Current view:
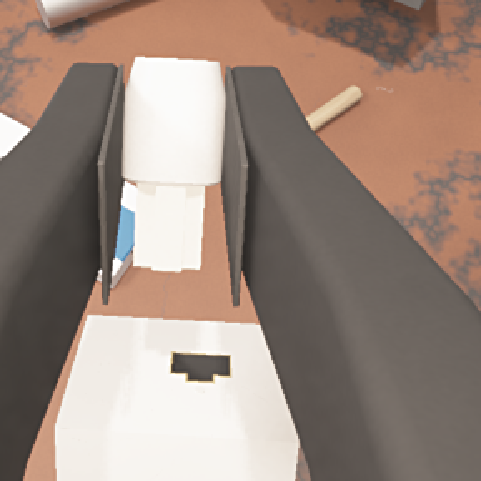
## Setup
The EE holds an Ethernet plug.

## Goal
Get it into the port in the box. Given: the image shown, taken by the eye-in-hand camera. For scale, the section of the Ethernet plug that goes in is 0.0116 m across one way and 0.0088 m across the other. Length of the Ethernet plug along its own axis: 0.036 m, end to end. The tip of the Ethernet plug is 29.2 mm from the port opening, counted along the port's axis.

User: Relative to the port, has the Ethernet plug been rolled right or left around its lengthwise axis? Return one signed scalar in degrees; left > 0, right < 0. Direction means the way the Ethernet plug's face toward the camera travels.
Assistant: -3

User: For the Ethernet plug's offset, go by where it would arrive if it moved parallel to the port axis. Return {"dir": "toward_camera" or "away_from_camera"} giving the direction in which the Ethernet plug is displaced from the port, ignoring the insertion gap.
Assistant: {"dir": "toward_camera"}

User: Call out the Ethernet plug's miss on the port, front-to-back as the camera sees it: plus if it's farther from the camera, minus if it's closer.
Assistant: -10.8 mm

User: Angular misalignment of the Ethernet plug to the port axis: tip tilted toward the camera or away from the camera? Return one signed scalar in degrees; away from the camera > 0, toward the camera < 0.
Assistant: -15

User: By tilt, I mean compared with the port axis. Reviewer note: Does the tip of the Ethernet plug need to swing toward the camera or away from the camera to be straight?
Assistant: The tip needs to swing 15° away from the camera.

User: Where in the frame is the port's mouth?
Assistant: (200, 364)

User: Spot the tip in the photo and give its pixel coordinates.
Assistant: (166, 263)

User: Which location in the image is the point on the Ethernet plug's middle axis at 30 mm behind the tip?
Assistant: (175, 95)

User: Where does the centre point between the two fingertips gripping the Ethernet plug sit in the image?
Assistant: (173, 123)

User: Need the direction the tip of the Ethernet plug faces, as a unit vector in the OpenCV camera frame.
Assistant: [-0.05, 0.99, 0.11]

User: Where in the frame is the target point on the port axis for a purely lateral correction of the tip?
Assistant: (206, 237)

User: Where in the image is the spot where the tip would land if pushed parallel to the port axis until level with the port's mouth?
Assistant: (163, 397)

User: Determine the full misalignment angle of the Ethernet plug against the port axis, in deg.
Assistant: 15 deg
